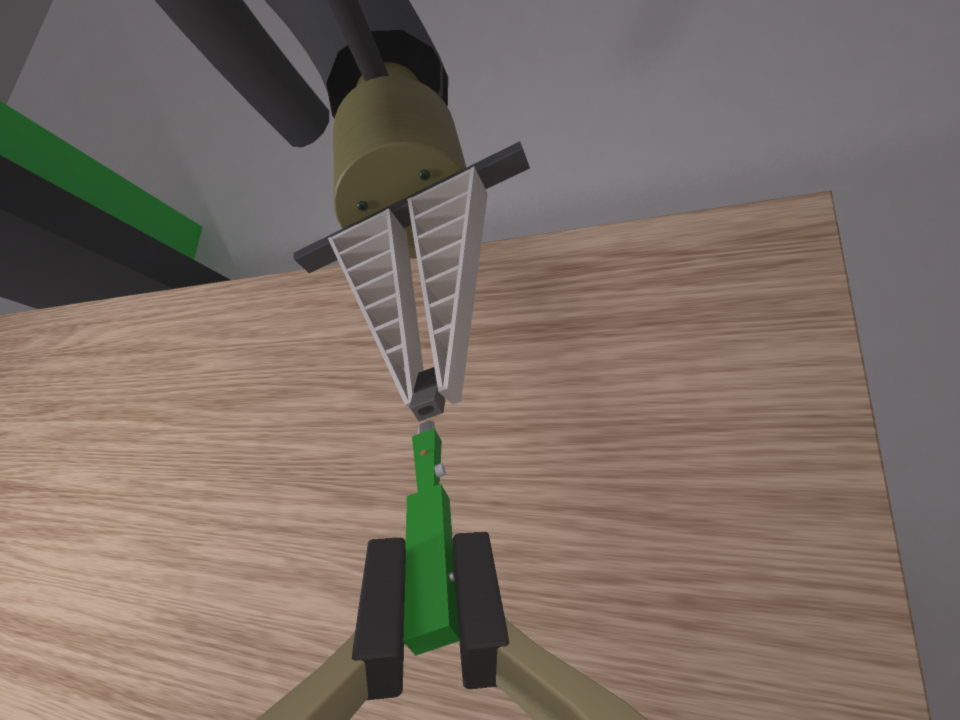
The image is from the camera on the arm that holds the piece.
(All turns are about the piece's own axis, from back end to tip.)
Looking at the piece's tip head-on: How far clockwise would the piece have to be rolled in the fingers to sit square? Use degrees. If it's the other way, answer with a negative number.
-23
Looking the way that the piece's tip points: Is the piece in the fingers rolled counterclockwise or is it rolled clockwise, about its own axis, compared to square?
counterclockwise
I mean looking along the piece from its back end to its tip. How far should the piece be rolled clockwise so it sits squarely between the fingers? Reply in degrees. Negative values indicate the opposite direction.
23
